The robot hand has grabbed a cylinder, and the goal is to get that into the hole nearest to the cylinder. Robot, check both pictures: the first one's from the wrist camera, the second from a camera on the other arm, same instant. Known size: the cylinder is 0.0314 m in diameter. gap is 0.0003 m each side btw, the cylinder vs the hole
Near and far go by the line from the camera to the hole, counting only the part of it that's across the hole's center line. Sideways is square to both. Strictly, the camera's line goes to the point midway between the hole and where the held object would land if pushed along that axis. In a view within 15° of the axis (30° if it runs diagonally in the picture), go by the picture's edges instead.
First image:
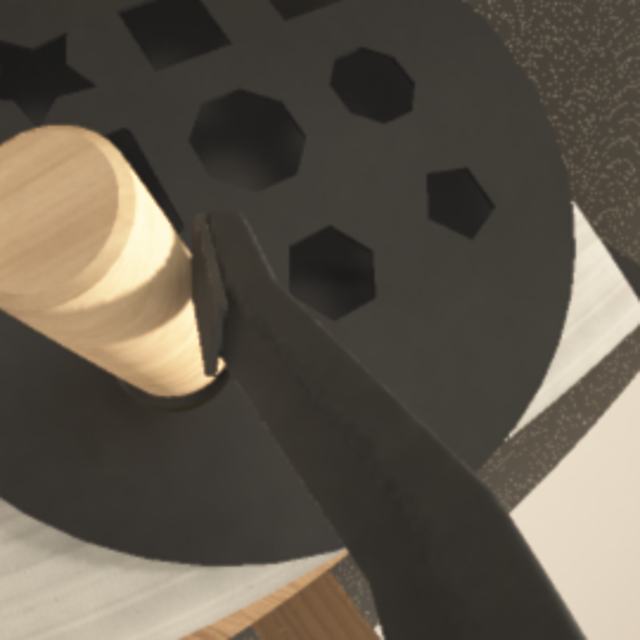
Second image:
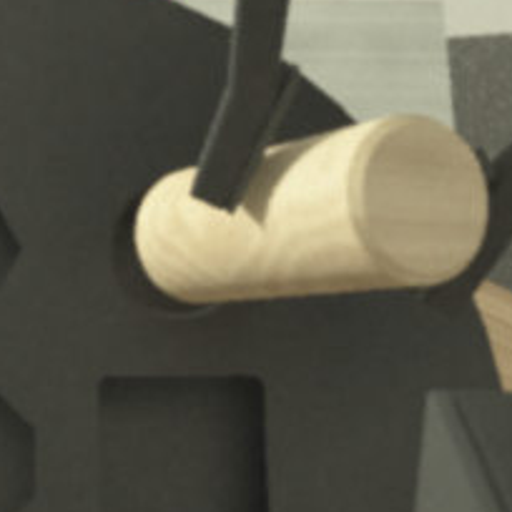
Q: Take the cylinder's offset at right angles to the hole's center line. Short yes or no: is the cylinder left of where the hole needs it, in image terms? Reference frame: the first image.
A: Yes

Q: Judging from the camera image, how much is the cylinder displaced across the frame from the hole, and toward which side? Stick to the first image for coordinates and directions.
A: 1.0 mm toward the left

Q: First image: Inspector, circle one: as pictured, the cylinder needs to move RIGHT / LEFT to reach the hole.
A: Right

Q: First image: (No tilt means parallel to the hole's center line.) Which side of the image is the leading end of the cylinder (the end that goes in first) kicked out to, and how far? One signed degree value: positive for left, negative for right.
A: -17.9°

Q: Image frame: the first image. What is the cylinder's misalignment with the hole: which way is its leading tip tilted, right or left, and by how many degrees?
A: Right, 17.9 degrees

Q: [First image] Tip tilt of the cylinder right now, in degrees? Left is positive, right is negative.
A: -17.9°

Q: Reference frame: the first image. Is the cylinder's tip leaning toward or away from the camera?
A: It's leaning away from the camera.

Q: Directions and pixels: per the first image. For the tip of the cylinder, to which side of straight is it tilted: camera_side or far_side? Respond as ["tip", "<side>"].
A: ["tip", "far_side"]

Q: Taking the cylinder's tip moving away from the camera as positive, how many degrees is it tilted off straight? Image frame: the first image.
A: 10.5°

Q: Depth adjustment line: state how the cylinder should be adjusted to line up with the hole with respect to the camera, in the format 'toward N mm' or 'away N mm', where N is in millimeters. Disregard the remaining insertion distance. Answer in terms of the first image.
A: away 1.0 mm
